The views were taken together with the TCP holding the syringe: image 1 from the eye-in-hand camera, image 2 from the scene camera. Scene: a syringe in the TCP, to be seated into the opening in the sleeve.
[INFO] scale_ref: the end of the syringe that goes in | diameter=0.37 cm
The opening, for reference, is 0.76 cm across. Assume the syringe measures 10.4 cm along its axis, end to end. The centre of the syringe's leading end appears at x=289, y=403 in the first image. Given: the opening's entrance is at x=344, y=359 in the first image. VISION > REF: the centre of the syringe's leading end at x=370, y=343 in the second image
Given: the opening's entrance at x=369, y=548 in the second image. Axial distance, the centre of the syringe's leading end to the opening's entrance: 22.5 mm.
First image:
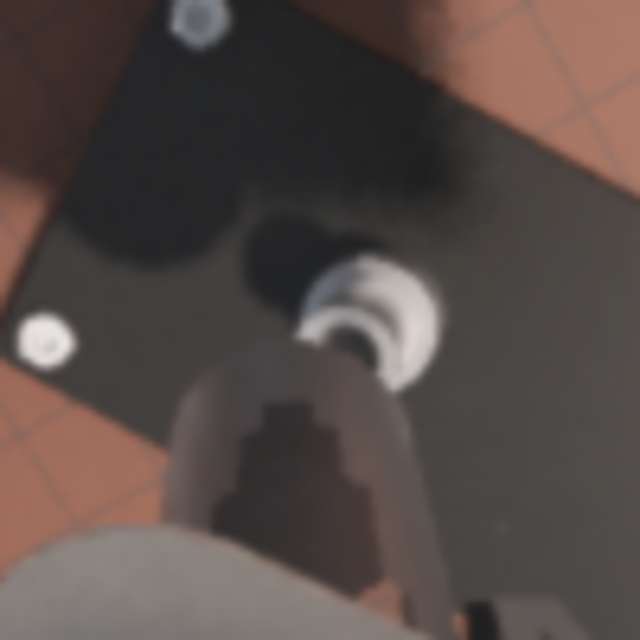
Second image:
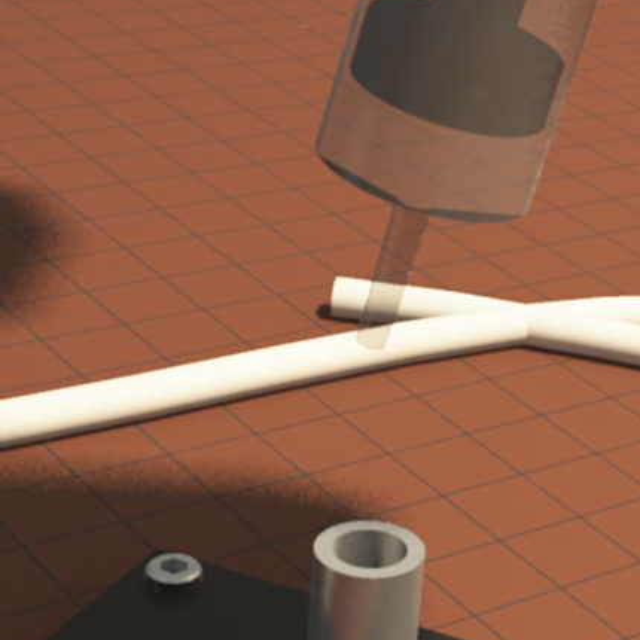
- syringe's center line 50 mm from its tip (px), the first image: x=296, y=577
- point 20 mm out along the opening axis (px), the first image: x=311, y=405
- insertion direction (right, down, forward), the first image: [0.17, -0.31, 0.93]
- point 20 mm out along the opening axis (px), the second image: x=385, y=370
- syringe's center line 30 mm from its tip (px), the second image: x=458, y=62
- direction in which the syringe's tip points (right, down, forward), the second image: [-0.32, 0.90, 0.30]
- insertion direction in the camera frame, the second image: [-0.13, 0.93, 0.34]
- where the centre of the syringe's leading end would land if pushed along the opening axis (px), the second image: x=353, y=545
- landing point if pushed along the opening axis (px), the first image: x=329, y=352

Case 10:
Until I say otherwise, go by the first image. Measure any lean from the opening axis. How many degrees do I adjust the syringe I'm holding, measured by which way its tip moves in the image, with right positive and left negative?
11°

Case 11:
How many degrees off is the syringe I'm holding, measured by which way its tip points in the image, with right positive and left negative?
-11°

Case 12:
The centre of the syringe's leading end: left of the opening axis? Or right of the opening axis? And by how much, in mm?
left, 2 mm

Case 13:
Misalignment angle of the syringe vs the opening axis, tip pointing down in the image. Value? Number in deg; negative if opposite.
-1

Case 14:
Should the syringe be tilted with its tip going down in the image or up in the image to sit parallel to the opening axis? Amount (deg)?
down, 1°

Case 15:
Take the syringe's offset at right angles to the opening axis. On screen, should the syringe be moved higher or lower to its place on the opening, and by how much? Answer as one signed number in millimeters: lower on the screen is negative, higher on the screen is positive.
-1 mm

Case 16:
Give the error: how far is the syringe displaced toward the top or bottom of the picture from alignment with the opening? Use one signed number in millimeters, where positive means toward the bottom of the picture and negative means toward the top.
-1 mm
